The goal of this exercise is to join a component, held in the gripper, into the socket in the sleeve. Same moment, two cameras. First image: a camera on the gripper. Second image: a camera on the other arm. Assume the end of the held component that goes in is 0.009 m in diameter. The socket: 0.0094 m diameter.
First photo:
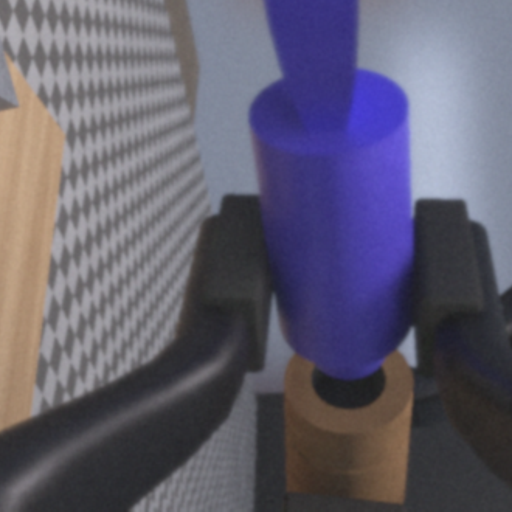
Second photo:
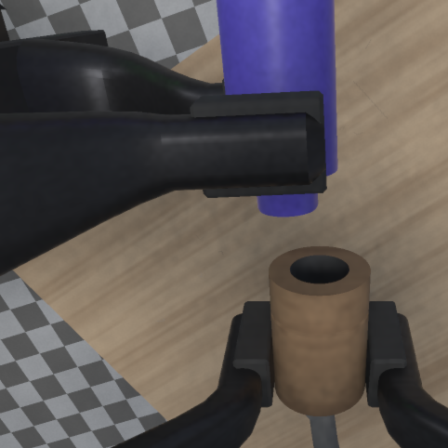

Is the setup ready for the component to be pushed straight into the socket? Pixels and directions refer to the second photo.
No. Swing the component's rear end 4.6° towards the camera, pivoting on its tip. Shift the component 4.6 mm right. Then push it straight in.
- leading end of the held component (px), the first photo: (349, 348)
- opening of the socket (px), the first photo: (348, 378)
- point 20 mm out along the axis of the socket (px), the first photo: (351, 255)
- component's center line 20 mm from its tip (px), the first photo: (337, 212)
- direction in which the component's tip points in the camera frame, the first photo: [0.07, 0.85, 0.53]
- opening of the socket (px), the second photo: (319, 268)
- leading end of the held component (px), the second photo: (288, 207)
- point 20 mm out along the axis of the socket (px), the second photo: (319, 143)
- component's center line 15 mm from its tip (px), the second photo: (281, 103)
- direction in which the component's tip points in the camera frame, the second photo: [0.04, 0.93, 0.37]
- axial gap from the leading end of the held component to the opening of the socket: 10.3 mm
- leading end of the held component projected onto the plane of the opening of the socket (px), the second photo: (290, 268)
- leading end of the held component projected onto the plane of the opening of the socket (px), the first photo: (347, 409)
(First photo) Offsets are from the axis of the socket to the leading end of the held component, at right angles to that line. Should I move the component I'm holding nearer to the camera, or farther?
I should move it farther.
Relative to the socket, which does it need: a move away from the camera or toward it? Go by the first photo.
away
